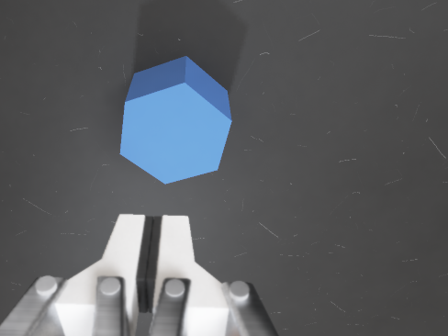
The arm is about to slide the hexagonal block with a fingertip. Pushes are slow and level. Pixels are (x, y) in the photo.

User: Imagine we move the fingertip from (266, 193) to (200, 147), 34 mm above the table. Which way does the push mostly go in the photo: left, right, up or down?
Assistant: left

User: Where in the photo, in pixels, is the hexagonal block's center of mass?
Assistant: (175, 121)

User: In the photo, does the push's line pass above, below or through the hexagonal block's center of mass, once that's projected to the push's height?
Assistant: Through it

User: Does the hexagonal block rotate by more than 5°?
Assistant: No
